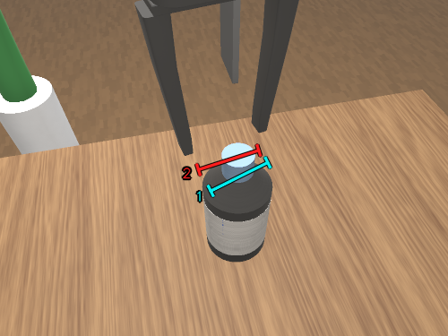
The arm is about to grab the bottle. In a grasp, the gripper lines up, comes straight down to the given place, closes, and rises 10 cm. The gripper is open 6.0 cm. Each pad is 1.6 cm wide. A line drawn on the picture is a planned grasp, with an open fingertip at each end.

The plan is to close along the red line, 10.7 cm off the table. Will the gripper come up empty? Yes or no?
Yes
